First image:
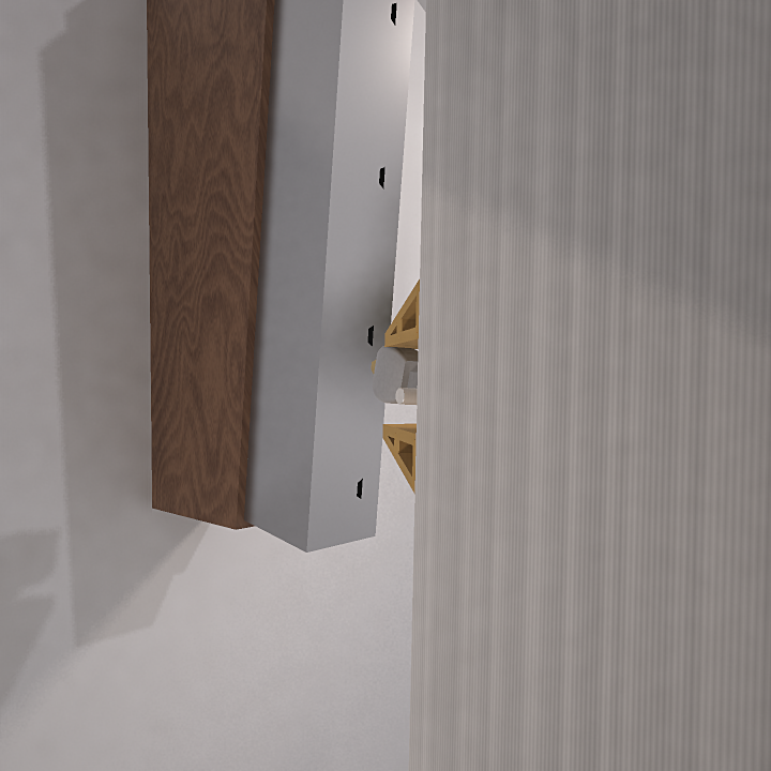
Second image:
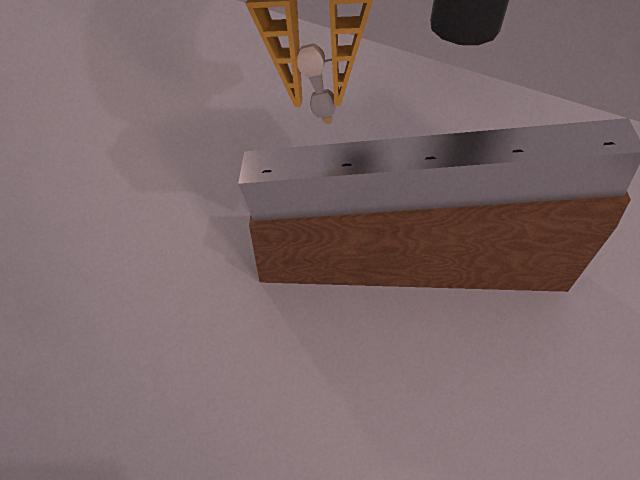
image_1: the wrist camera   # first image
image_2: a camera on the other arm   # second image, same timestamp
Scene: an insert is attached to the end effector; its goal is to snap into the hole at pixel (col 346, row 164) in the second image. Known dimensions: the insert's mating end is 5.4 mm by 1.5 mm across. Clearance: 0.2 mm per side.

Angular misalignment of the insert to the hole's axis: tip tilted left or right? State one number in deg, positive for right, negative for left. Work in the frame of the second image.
6

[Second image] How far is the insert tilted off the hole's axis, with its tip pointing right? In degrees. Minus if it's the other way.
6

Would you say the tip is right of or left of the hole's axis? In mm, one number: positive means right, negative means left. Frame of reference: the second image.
-5.6

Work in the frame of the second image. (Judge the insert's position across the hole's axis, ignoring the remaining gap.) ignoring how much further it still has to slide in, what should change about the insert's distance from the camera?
make it closer

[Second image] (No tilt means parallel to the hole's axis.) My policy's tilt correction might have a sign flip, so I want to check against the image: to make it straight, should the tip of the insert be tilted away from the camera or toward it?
The tip should be tilted away from the camera.

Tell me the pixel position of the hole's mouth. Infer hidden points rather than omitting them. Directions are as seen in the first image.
(370, 335)

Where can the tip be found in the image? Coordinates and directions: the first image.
(372, 365)

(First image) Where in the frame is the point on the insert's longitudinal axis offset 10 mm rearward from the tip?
(394, 373)

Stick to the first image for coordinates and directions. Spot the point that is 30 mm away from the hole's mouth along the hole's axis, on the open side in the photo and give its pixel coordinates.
(456, 339)

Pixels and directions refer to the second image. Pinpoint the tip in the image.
(328, 123)

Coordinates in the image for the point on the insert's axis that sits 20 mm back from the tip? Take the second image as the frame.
(318, 86)

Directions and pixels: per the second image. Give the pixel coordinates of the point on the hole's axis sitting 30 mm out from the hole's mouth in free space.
(339, 119)

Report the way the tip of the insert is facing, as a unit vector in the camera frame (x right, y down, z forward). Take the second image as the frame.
[0.26, 0.75, 0.61]

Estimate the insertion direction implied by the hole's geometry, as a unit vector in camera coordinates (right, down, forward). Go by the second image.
[0.14, 0.60, 0.79]

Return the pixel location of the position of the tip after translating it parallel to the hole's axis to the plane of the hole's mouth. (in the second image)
(333, 147)

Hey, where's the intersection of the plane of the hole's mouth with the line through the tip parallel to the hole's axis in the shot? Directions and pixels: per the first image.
(328, 360)
